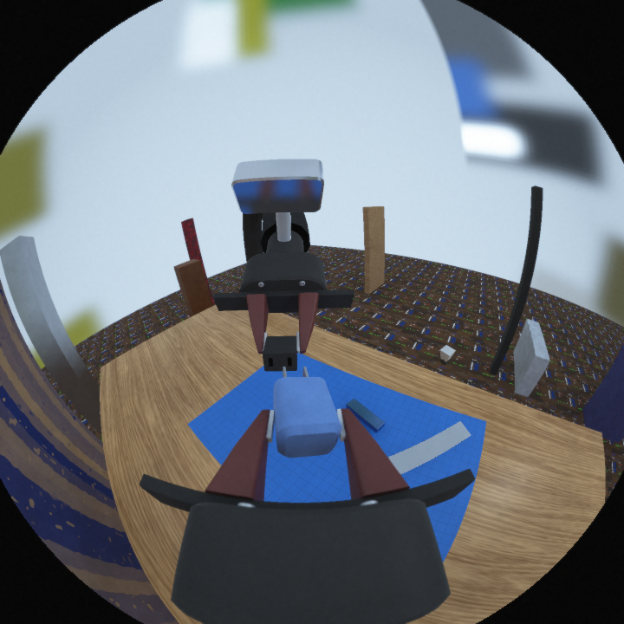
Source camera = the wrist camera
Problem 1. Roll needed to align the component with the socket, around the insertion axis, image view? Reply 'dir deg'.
ccw 7

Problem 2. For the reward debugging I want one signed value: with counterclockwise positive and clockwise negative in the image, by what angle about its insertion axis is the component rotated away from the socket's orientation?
-7°

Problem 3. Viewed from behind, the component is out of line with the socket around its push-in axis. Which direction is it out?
Clockwise

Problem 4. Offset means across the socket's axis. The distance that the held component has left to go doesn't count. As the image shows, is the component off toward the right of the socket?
Yes

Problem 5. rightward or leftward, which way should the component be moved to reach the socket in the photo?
leftward

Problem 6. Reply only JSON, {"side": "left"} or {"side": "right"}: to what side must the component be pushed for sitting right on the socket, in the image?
{"side": "left"}

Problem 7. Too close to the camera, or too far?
Too close.

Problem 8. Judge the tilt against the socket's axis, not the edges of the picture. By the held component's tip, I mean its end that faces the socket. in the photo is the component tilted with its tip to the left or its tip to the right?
left

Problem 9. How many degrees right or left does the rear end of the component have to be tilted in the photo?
7° left.

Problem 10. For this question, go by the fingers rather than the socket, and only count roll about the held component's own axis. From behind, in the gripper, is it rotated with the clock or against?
with

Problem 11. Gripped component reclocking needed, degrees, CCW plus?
+7°

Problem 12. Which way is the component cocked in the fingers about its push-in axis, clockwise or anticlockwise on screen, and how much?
clockwise, 7°
